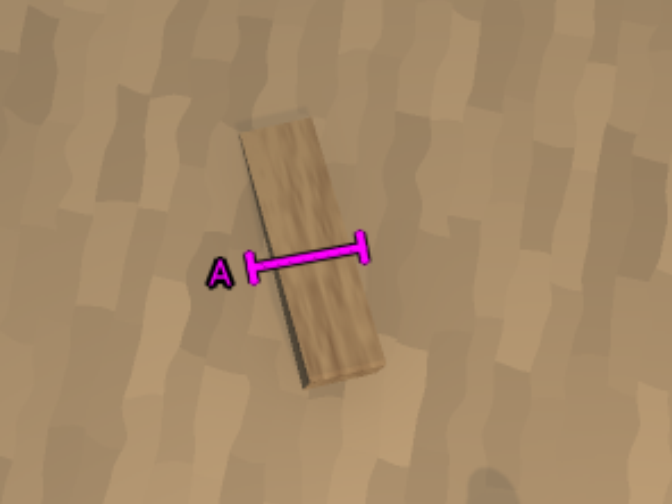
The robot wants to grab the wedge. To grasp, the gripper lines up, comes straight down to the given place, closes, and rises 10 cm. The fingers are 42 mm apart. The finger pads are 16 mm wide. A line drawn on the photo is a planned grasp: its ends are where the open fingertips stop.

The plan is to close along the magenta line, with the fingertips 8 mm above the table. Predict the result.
It's held firmly, and lifts cleanly.
